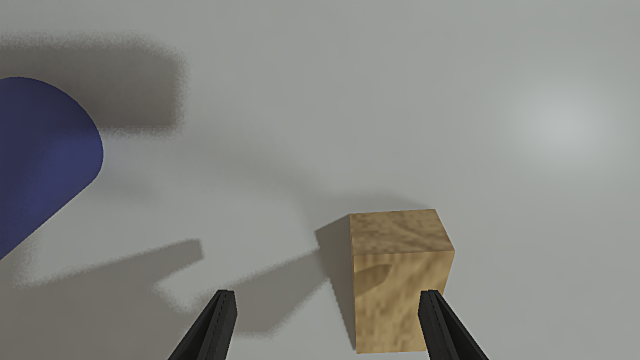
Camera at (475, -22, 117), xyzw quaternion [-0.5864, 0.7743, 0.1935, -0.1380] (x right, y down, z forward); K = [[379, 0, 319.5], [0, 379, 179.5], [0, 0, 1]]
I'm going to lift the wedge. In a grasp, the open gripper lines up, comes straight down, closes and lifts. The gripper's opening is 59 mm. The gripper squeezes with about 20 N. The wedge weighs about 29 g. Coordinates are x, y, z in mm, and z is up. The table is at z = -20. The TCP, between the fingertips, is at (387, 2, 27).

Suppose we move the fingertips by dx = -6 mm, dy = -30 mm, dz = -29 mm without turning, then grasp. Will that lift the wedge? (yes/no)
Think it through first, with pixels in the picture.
Open fingertips: (329, 243) and (482, 243)
Their height above the table: 18 mm
Way in: clear.
The fingers overlap it by 10 mm from their tips.
Width at the pads: 35 mm
Once gripped, the pads press on it head-on.
Weight: about 29 g
Center of mass: (394, 282), 29 mm horizontally from the middle of where it's gripped
The pads can hold that.
Answer: yes

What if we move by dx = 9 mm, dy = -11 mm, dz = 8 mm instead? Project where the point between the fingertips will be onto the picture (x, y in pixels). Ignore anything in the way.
(356, 292)

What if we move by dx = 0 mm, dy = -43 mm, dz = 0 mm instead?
(461, 274)
